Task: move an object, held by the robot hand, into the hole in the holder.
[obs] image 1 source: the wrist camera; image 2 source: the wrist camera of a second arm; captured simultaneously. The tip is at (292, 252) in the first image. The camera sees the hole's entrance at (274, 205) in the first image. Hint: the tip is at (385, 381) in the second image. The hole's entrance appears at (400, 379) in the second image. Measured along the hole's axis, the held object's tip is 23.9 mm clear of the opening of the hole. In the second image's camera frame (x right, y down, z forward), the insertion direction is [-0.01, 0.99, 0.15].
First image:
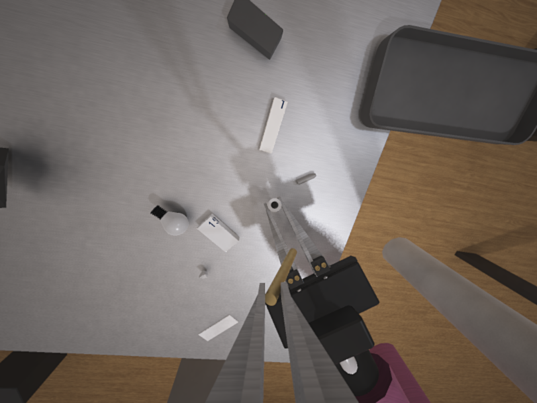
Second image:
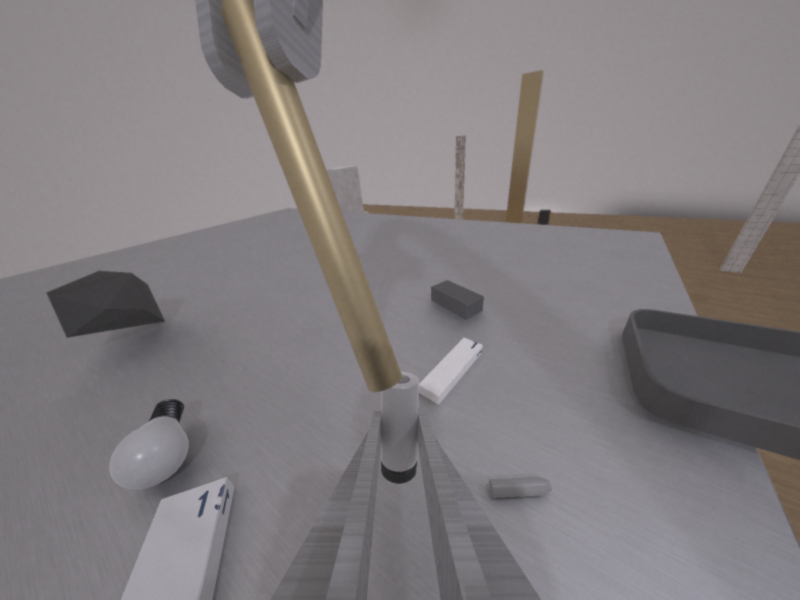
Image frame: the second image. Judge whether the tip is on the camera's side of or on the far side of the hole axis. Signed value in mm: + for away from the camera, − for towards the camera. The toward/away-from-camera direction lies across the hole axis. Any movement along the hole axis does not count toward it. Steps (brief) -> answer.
Tip at (385, 381), hole at (400, 379)
Gap along the axis ≈ 23.9 mm
Pushed straight in, it lands at (384, 474)
Its miss has a component of 87.4 px towards the camera
Scale that way ≈ 1.67 px/mm
Offset = 87.4 / 1.67 = 52.3 mm
Answer: -52.3
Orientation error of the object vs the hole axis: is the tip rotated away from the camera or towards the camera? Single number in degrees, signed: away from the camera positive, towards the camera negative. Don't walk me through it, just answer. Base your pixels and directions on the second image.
-1
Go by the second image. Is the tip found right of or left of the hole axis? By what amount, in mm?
left, 4.5 mm
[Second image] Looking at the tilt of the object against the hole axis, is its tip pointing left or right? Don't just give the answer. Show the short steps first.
Tip at (385, 381)
50 mm back along its center line: (302, 164)
If it were straight, that would be at (386, 149)
The difference has a component of 84.5 px left
At about 4.92 px/mm, that's 84.5 / 4.92 = 17.2 mm
Its back end leans asin(17.2 / 50) = 20° that way, so its tip points right
Answer: right
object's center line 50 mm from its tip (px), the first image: (281, 276)
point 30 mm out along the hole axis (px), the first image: (275, 205)
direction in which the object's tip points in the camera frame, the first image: [0.31, -0.12, 0.94]
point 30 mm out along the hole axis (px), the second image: (400, 311)
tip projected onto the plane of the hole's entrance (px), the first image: (290, 246)
